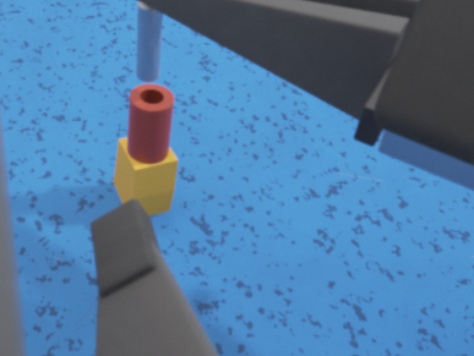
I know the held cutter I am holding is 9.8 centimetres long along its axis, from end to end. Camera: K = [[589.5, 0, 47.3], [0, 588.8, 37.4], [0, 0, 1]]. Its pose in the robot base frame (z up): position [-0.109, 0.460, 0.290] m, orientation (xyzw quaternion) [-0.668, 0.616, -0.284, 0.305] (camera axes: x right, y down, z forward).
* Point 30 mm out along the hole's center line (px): [155, 46]
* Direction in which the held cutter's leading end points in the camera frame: [0.07, 0.80, 0.59]
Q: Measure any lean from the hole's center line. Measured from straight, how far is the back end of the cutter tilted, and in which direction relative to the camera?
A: 4°, toward the camera
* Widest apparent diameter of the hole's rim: 24 px
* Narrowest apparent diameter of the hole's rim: 15 px
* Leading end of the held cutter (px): [147, 76]
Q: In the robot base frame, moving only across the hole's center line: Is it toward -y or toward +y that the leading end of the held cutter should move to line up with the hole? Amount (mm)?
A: -y, 2.6 mm
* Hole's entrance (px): [151, 96]
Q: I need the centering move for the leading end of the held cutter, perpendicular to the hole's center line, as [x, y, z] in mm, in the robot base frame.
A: [-1.9, -2.6, 0.4]
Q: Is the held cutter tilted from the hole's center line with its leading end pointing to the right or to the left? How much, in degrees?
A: Right, 1°
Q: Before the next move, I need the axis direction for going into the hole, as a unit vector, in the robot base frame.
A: [-0.13, -0.05, -0.99]
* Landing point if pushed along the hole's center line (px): [146, 93]
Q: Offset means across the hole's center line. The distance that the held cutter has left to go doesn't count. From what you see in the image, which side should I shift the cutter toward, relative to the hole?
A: The right
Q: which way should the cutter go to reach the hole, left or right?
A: right
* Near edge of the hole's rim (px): [151, 104]
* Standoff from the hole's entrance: 11.1 mm
